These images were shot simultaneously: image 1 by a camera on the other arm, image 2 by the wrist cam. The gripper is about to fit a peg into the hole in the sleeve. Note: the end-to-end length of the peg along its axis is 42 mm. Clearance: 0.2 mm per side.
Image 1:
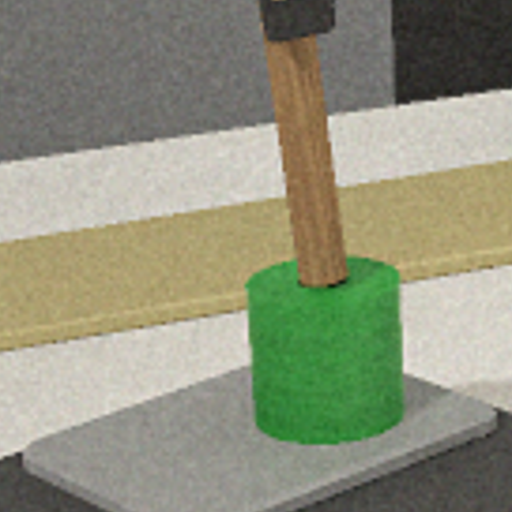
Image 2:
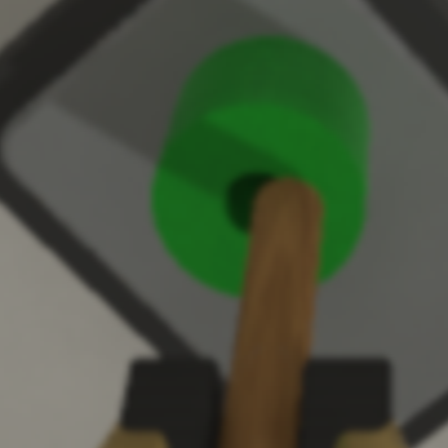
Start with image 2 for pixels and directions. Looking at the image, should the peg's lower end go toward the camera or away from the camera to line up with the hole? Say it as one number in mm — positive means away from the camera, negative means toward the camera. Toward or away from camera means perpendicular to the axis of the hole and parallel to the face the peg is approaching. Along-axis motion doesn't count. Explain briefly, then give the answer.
Image 2: tip at (289, 208), hole at (258, 204)
Image 1: tip at (323, 277), hole at (322, 280)
Let g be the gap along the axis, d the offset away from image 2's camera, and s the offset to the right in image 2
s ≈ 2.6 mm
In image 2 it looks -0.1 mm out along the axis: 0.42 g + 0.91 d - 0.02 s = -0.1
In image 1 it looks 0.4 mm out along the axis: 0.95 g + 0.06 d - 0.31 s = 0.4
Solving: g = 1.3 mm, d = -0.7 mm
=> 0.7
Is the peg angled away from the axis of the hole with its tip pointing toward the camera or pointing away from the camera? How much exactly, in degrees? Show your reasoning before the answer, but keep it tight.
Tip at (289, 208)
30 mm back along its center line: (263, 422)
If it were straight, that would be at (264, 390)
The difference has a component of 32.7 px away from the camera
At about 12.54 px/mm, that's 32.7 / 12.54 = 2.6 mm
Its rear end leans asin(2.6 / 30) = 5° that way, so its tip points toward the camera
=> 5 degrees toward
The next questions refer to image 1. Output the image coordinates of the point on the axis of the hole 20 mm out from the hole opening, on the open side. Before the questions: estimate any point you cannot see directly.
(313, 109)
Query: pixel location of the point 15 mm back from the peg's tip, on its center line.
(305, 149)
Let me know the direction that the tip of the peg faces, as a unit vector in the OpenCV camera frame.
[0.17, 0.84, 0.51]
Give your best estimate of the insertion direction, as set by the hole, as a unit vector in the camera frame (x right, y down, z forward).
[0.08, 0.85, 0.52]
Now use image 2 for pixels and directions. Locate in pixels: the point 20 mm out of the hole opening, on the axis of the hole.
(239, 316)
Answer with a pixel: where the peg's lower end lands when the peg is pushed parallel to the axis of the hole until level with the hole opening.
(290, 201)
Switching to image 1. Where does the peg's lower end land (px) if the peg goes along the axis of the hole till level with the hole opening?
(324, 288)
